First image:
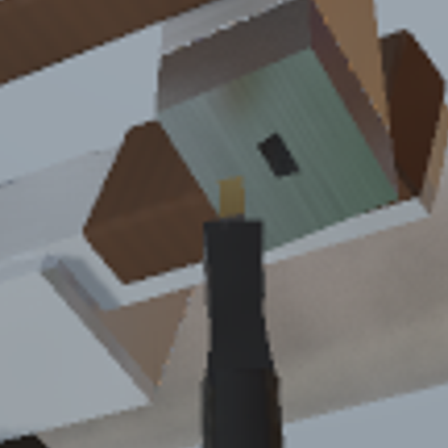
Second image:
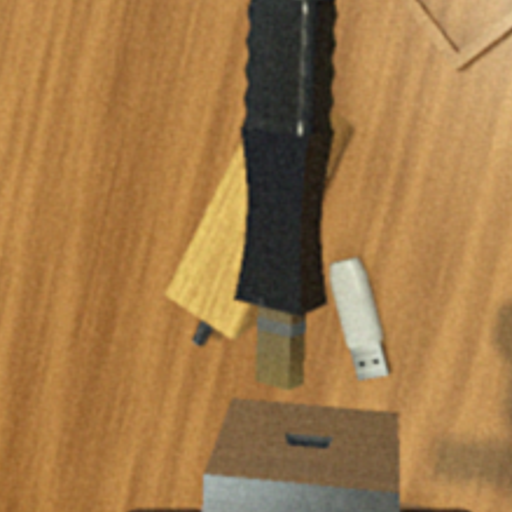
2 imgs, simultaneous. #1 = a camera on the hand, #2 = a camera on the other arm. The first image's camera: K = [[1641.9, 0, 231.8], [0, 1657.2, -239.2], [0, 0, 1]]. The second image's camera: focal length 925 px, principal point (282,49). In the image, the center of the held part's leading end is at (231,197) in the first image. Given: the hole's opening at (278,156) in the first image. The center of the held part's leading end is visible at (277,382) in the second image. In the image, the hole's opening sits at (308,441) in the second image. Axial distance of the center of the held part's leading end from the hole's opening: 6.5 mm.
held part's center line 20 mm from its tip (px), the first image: (240,388)
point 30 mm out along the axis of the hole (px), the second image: (320,111)
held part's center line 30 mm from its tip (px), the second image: (291,37)
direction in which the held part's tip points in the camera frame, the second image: [-0.04, 1.00, 0.04]
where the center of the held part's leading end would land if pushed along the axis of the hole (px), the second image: (274,454)
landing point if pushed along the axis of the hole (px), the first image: (232,145)

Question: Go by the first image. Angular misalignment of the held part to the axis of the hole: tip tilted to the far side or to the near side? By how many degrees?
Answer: far side, 1°

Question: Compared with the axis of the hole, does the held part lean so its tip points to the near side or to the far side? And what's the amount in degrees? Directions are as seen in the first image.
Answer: far side, 1°

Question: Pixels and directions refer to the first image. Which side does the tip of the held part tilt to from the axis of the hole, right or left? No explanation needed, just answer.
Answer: left

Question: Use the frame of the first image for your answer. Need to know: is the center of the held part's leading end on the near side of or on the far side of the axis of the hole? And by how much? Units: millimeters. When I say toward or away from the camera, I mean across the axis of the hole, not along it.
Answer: near side, 1.1 mm

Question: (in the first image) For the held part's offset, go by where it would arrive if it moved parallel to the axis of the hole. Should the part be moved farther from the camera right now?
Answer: Yes

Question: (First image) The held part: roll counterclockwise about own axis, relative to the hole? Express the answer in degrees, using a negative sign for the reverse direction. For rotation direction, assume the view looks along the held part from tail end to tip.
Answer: -26

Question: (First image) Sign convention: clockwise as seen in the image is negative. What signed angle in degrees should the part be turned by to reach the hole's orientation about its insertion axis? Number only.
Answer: 26
